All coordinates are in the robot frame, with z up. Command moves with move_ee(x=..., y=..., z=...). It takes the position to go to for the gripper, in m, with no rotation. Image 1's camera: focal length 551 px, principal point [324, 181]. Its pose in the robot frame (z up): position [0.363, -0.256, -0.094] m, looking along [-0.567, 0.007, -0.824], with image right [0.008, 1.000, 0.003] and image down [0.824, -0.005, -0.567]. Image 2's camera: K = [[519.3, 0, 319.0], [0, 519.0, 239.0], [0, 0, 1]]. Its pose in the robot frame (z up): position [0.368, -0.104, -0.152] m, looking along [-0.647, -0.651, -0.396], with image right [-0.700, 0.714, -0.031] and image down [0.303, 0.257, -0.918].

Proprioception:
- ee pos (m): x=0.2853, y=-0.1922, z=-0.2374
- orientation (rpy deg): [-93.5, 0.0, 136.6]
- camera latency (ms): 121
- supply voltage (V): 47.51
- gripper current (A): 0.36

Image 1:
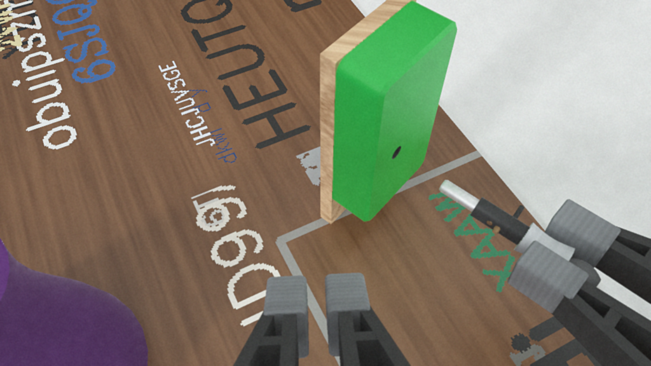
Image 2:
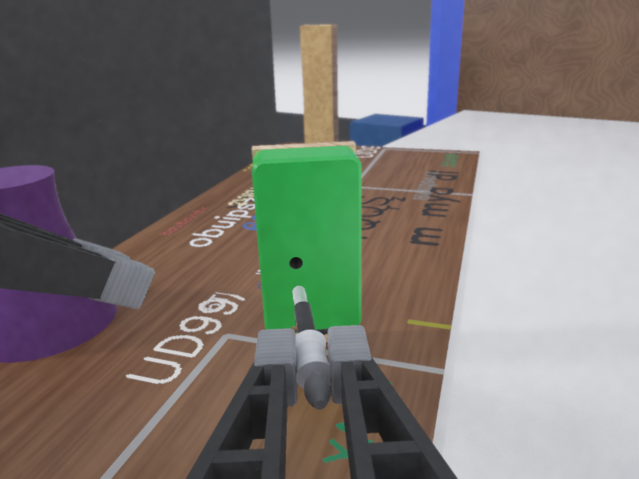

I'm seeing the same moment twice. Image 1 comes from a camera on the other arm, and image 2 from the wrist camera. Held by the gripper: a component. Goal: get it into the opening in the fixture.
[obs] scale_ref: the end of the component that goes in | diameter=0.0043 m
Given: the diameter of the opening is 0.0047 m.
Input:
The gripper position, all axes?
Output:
x=0.2853, y=-0.1922, z=-0.2374

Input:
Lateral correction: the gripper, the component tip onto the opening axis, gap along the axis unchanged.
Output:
move_ee(x=0.2853, y=-0.1922, z=-0.2359)

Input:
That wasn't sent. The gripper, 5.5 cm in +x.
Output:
move_ee(x=0.3403, y=-0.1922, z=-0.2374)
